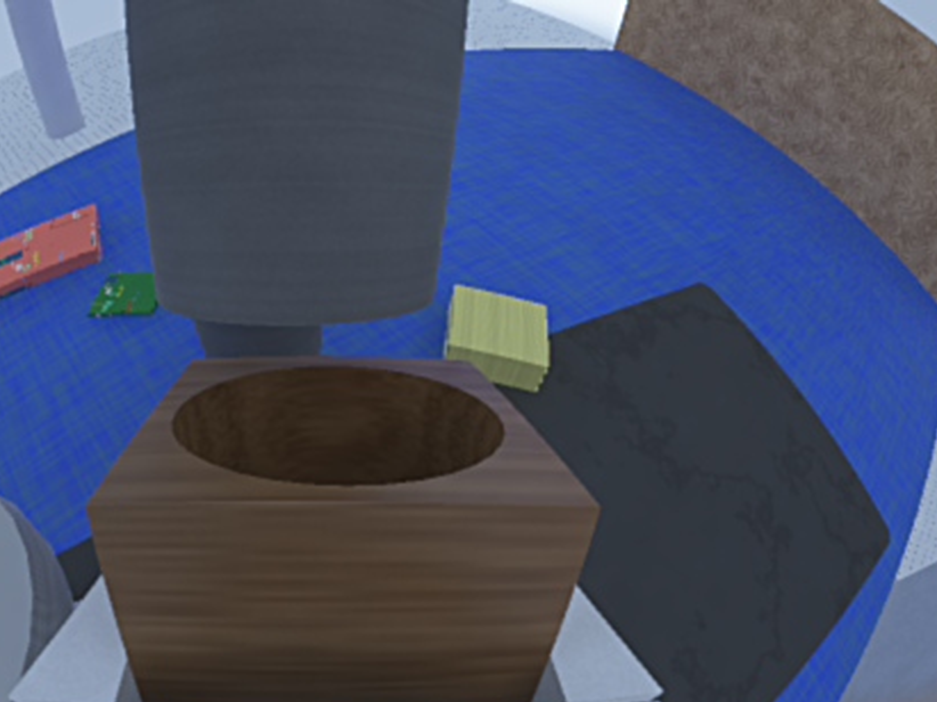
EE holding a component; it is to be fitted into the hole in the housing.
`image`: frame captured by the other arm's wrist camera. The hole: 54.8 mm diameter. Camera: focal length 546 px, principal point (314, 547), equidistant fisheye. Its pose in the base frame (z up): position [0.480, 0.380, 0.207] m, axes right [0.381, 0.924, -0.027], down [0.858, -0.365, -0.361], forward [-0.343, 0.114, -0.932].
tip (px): (295, 284)
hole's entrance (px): (338, 409)
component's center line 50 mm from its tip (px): (296, 28)
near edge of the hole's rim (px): (346, 486)
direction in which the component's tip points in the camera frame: [-0.01, 0.75, 0.66]
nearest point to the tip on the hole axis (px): (340, 300)
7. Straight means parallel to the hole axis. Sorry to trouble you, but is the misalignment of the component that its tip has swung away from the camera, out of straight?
Yes
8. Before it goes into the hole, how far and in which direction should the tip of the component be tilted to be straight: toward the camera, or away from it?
7° toward the camera
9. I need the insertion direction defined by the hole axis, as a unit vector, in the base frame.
[0.52, -0.24, -0.82]
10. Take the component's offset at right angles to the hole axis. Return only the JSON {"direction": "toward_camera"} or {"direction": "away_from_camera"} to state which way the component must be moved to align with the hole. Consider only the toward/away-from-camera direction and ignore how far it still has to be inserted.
{"direction": "toward_camera"}
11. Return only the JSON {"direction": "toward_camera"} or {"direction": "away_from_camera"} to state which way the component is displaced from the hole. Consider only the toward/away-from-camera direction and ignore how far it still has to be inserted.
{"direction": "away_from_camera"}
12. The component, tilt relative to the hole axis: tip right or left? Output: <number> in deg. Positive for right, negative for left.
-1
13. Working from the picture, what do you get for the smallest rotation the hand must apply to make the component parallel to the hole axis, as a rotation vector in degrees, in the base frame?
[-2, -7, 1]
